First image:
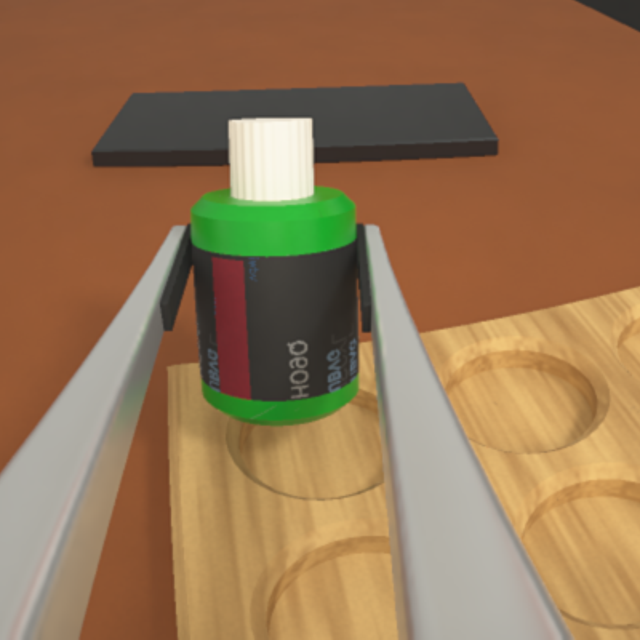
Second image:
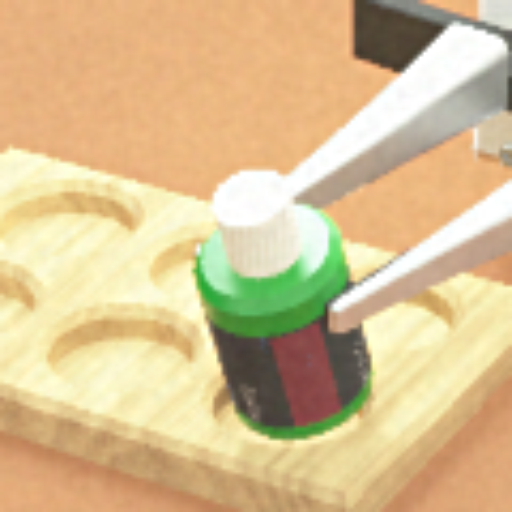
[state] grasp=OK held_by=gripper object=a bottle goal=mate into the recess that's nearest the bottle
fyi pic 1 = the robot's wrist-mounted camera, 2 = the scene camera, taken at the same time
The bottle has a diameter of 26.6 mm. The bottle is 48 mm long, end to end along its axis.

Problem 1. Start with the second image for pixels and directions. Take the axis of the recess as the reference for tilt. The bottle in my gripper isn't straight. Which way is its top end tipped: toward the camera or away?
Toward the camera.

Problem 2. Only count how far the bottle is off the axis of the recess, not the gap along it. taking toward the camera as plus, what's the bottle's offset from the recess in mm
+7 mm

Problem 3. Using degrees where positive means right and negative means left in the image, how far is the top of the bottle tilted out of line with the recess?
-12°

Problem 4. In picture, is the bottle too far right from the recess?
Yes

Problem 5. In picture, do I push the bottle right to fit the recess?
No
